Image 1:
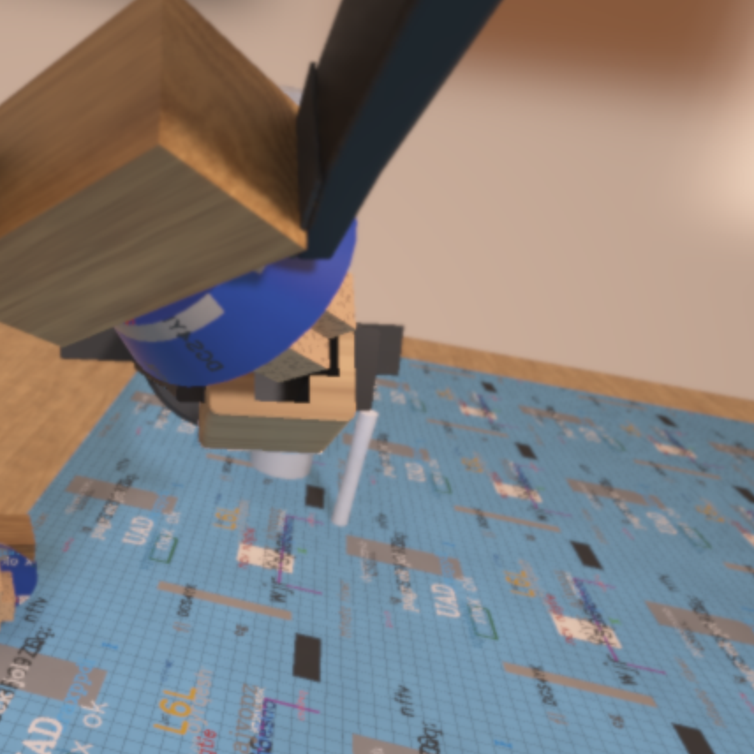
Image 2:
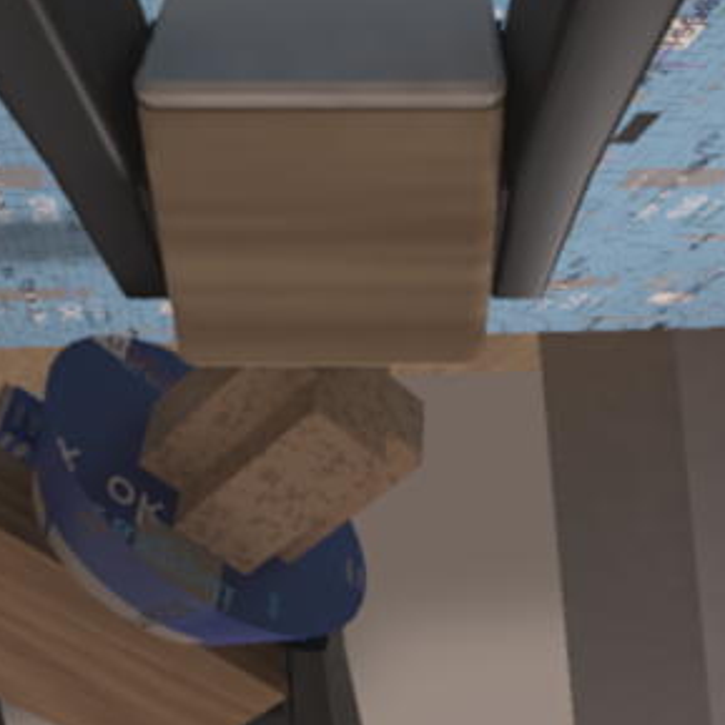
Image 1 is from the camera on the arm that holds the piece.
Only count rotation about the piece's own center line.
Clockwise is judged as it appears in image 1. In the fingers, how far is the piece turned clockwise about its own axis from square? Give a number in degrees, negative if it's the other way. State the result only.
-0.2
